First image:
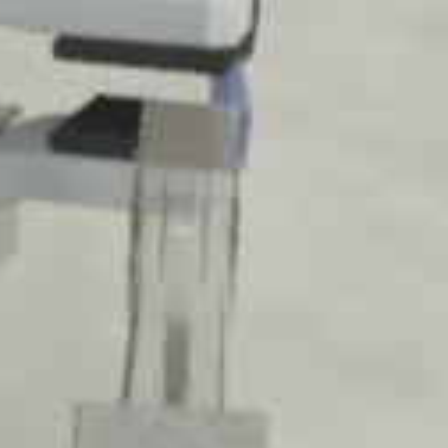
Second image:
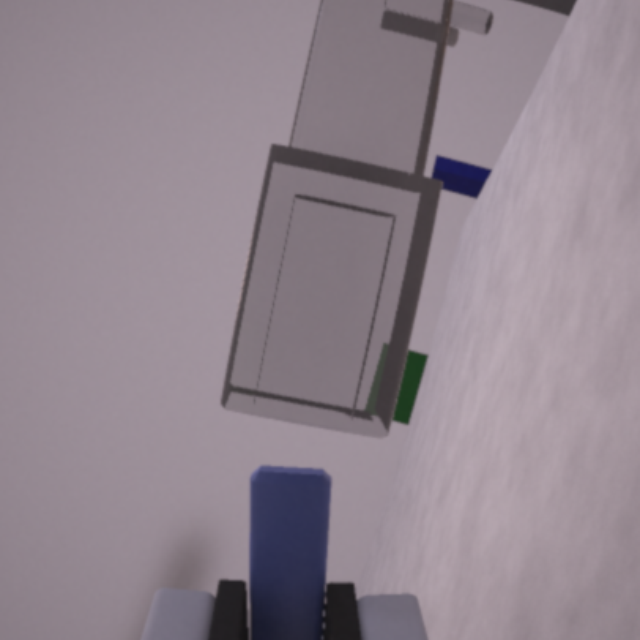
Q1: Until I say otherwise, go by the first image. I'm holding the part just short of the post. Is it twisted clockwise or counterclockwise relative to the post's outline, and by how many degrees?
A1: Counterclockwise, 5 degrees.
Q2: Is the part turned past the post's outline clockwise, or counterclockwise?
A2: counterclockwise
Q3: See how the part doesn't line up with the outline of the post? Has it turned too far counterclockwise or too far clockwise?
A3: counterclockwise
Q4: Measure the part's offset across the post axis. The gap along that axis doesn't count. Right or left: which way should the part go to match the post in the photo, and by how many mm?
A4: Right, 3.7 mm
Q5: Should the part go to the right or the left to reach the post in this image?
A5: The right
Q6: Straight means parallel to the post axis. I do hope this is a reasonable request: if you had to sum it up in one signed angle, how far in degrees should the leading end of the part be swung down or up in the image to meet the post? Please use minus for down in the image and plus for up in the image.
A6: -9°
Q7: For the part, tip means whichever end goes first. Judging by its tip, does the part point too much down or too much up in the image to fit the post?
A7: up
